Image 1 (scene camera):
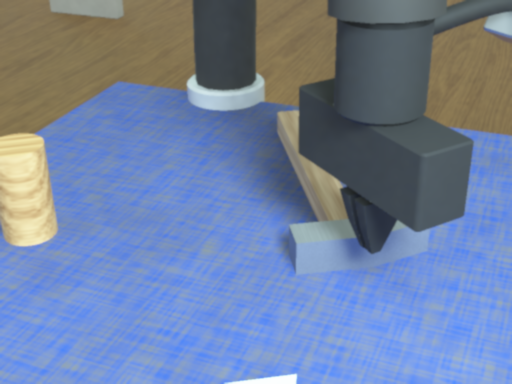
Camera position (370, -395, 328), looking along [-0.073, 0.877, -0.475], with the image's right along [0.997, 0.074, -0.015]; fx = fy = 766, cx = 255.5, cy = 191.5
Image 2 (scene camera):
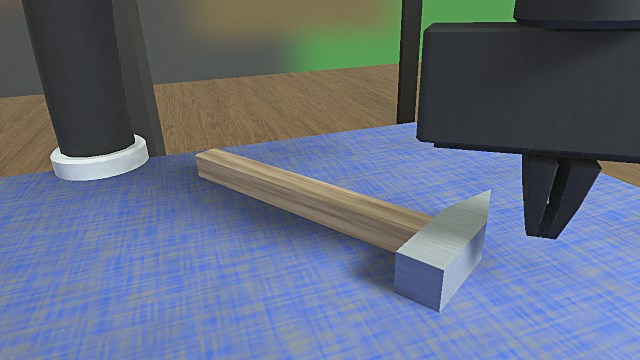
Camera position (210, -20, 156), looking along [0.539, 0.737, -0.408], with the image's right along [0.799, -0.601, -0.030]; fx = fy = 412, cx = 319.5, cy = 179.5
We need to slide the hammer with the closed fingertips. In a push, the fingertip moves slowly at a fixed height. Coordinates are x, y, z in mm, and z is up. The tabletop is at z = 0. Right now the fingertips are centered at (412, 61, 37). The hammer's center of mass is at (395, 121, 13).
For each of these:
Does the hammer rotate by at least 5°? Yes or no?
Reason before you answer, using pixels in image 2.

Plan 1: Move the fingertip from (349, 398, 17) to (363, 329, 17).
Center of mass: (425, 237)
Path: (192, 141) to (233, 156)
Looking along the push, its line passes 10 mm left of the center of mass.
The fingertip meets that side 45° from head-on, so it slides along it, and the force ends up near the center of mass.
Answer: No
